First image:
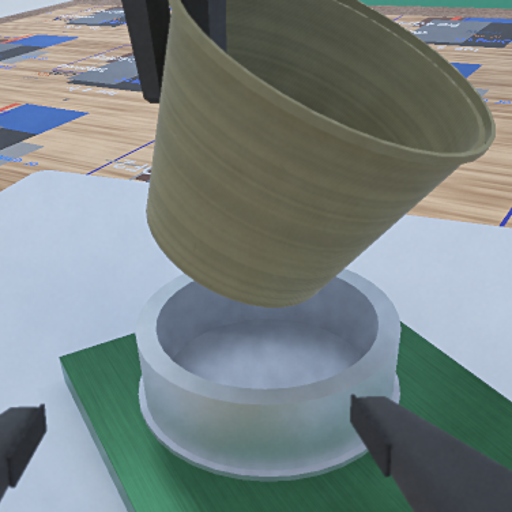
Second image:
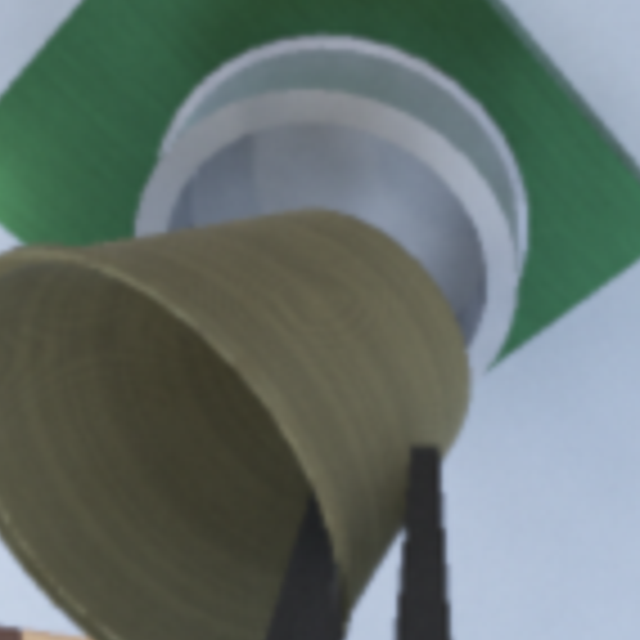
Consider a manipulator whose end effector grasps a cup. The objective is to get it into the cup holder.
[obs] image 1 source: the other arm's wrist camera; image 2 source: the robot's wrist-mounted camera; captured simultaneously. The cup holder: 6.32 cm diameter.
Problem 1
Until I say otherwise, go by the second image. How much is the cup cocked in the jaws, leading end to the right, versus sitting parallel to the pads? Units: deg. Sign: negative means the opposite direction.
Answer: 29

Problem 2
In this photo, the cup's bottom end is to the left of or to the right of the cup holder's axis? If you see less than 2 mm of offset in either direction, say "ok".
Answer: right
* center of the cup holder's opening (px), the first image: (265, 317)
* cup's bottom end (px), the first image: (238, 235)
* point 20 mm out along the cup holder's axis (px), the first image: (264, 256)
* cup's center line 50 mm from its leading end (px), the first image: (329, 63)
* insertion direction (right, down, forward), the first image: [0.07, 0.82, 0.56]
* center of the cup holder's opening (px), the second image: (326, 280)
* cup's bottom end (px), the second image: (344, 350)
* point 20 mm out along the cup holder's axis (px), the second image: (311, 332)
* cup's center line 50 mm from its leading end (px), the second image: (148, 486)
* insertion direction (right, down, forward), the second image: [0.04, -0.64, 0.77]
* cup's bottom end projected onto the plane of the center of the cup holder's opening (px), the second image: (361, 281)
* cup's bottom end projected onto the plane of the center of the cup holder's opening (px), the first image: (242, 315)

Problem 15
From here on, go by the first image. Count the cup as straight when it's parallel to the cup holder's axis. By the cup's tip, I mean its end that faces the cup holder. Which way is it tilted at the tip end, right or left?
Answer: left

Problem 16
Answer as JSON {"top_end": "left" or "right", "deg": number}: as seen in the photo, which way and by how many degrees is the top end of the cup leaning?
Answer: {"top_end": "right", "deg": 25}

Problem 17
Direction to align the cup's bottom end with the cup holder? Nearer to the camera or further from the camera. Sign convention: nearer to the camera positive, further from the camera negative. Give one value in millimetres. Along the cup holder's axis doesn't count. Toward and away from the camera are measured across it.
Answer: 1.7
